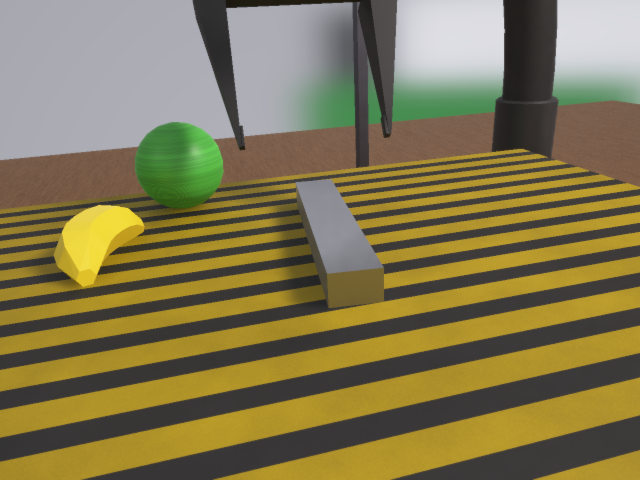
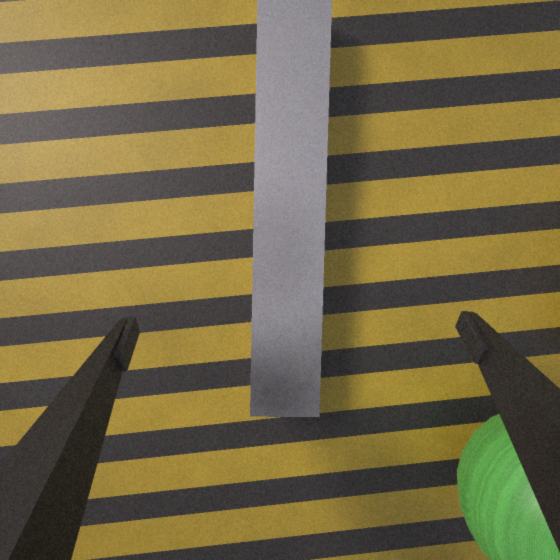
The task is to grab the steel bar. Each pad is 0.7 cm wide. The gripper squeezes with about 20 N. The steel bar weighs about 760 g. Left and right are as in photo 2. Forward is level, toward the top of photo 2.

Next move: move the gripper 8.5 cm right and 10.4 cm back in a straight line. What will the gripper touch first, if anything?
The ball
